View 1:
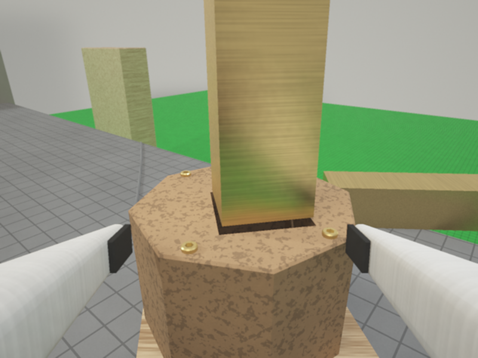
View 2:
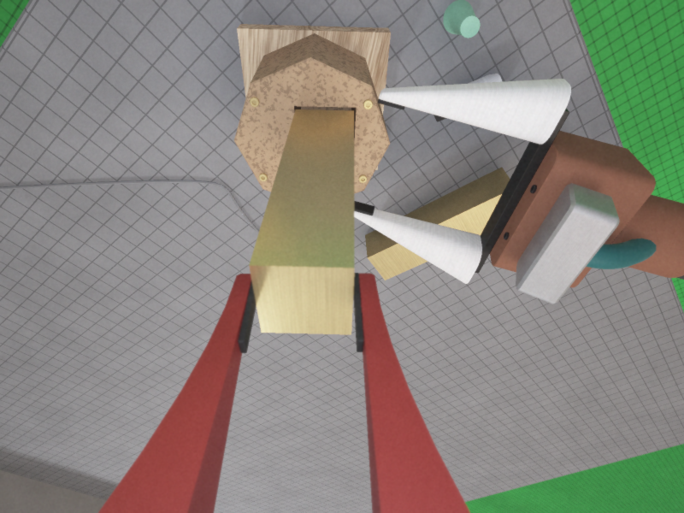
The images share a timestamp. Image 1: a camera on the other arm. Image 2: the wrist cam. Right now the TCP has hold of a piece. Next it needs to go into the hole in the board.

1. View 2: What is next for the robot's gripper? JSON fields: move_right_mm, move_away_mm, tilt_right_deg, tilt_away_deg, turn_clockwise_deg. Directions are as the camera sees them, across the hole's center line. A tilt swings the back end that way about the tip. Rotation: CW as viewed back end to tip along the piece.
{"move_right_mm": 0.0, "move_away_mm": 0.0, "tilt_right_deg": 2, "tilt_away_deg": 0, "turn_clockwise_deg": 1}
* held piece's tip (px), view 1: (258, 202)
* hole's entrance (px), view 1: (257, 207)
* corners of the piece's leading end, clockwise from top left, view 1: (212, 190), (285, 184), (313, 217), (222, 226)
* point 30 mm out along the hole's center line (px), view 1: (259, 137)
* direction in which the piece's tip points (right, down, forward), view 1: [0.01, 0.94, 0.35]
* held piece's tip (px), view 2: (325, 137)
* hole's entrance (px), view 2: (325, 136)
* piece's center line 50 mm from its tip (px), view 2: (320, 178)
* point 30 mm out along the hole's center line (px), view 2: (324, 158)
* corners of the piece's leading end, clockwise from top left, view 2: (295, 109), (354, 110), (352, 164), (298, 162)
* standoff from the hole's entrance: 2 mm
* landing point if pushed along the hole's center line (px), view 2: (325, 136)
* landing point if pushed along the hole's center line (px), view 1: (257, 207)
